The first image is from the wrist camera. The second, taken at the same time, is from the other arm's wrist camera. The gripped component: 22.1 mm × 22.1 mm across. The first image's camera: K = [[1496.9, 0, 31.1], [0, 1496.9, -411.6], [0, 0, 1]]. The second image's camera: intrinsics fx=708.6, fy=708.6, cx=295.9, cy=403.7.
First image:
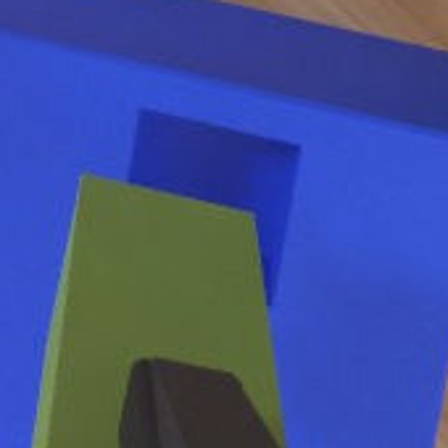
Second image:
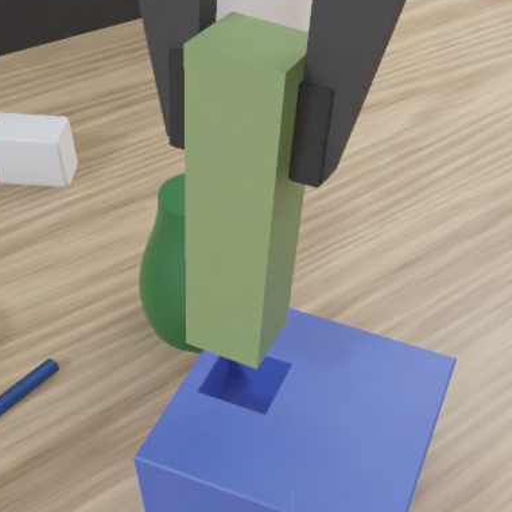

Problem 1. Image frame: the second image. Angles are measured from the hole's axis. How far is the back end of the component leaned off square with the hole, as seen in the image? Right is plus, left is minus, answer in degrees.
3°
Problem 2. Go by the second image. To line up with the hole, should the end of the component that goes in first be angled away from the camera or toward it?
away
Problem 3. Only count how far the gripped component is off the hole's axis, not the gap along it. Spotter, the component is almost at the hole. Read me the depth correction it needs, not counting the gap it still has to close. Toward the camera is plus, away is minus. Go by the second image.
-5.5 mm
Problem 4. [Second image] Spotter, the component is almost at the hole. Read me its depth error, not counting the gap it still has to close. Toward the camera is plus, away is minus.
+5.5 mm
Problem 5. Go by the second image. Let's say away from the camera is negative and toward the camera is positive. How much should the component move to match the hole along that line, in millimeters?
-5.5 mm
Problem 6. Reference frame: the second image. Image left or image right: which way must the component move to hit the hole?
Image right
